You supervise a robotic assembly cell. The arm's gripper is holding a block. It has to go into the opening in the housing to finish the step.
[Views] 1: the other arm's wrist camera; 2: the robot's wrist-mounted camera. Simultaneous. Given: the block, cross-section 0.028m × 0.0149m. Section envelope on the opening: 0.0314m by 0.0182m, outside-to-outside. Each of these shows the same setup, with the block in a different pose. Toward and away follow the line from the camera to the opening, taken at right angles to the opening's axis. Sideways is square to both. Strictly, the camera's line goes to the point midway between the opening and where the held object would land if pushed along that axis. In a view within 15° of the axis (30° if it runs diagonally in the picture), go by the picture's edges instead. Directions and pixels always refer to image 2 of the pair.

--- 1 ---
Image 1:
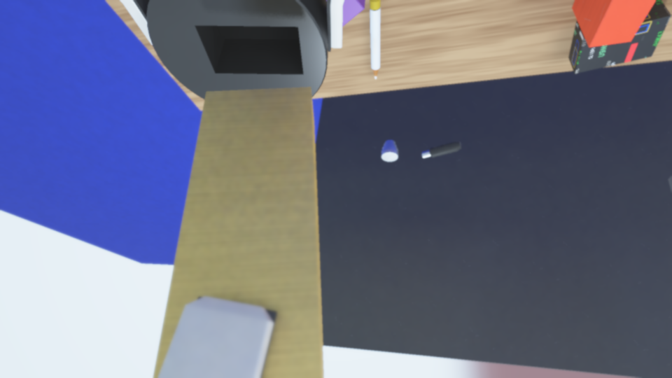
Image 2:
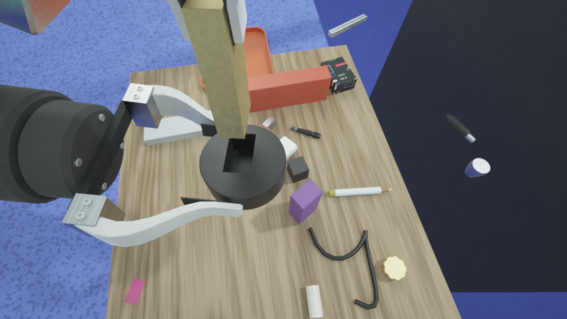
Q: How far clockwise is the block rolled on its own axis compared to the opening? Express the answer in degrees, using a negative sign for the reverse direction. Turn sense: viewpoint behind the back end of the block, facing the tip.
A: 0
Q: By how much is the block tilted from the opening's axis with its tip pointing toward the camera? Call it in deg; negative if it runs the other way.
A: 5
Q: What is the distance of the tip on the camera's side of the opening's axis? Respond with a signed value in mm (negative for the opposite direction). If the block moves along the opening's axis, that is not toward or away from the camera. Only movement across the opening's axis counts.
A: -6.7
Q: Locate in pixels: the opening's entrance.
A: (240, 152)

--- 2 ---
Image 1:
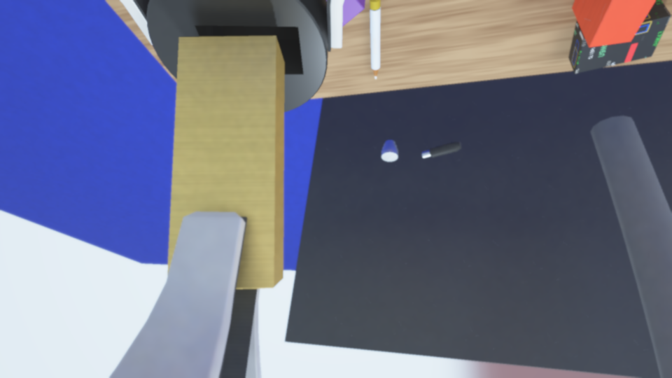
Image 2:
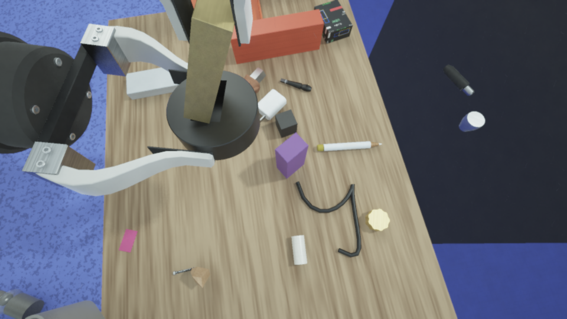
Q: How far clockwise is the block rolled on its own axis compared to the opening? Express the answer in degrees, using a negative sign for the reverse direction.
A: 0
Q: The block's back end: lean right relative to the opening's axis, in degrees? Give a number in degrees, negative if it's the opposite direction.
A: 19
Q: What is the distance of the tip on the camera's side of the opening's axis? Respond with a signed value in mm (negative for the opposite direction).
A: 1.8
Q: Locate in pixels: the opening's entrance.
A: (209, 99)

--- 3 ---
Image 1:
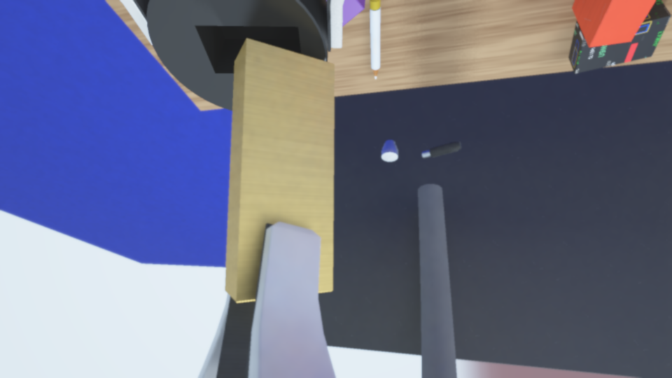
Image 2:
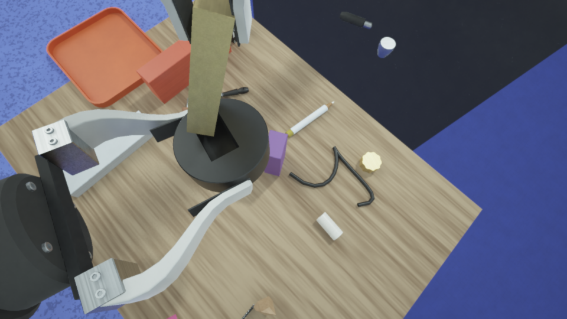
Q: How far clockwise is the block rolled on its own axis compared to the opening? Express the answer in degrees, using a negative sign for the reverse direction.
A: 30
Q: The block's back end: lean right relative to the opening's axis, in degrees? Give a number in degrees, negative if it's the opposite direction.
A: 22
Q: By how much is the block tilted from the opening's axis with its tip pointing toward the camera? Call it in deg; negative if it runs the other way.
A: 2
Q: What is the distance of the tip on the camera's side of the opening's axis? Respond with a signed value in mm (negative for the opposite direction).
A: -10.9
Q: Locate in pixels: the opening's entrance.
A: (213, 133)
